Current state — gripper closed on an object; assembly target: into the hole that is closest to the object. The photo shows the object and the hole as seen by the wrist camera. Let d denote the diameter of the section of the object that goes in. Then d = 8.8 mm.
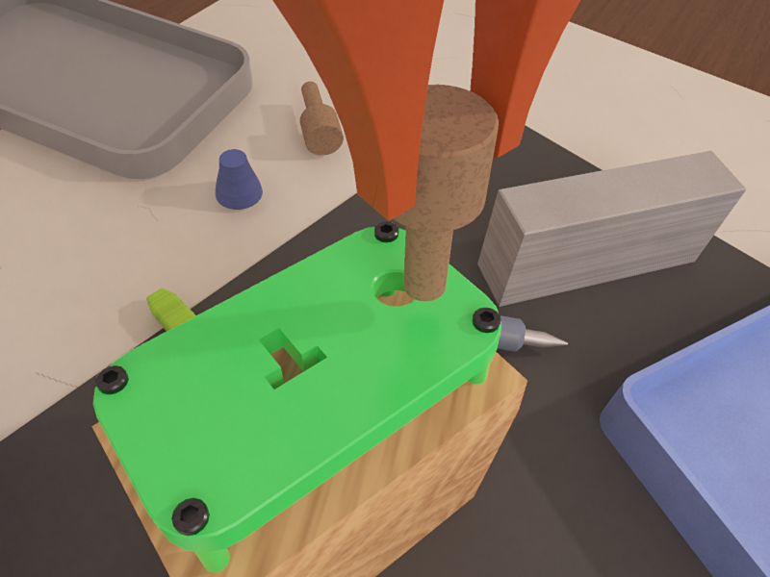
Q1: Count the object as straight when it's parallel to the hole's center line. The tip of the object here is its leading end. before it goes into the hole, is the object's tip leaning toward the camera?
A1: no
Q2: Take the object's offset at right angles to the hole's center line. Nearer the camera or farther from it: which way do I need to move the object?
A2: Farther from it.
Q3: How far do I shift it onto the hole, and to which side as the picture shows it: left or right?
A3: 6.1 mm to the left
